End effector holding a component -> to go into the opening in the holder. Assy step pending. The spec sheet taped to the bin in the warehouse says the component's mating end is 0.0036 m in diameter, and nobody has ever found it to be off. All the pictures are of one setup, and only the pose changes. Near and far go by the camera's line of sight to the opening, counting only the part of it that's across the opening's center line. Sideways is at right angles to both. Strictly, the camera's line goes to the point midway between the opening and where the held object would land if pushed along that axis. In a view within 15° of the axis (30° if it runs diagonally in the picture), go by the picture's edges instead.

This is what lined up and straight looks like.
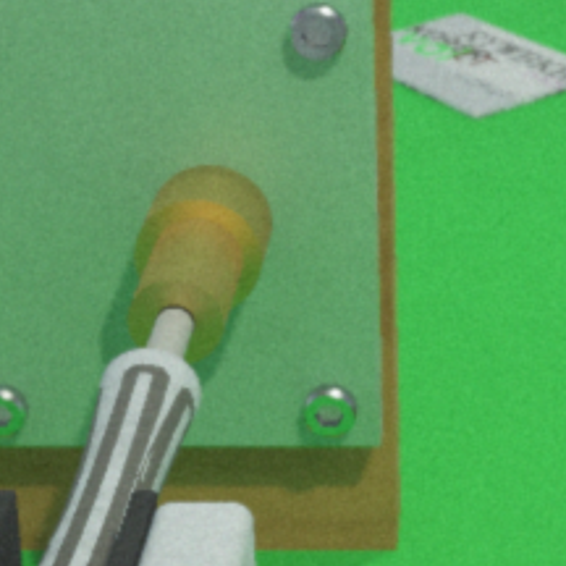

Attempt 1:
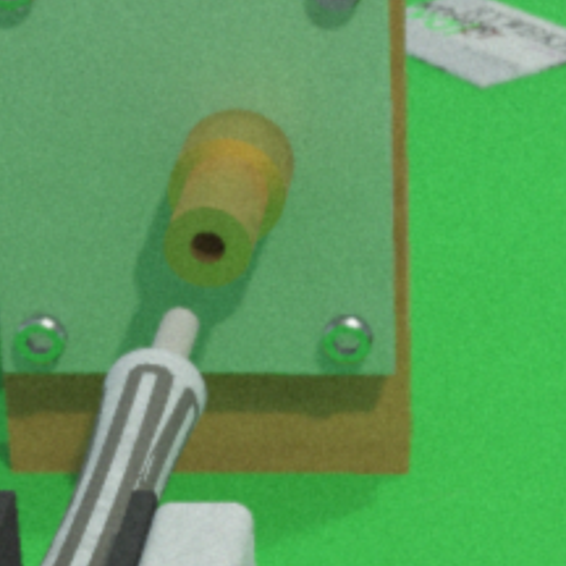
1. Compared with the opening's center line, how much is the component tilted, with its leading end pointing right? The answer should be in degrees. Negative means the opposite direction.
0
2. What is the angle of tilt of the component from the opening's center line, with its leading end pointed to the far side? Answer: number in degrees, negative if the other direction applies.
0
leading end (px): [180, 324]
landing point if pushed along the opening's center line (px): [207, 247]
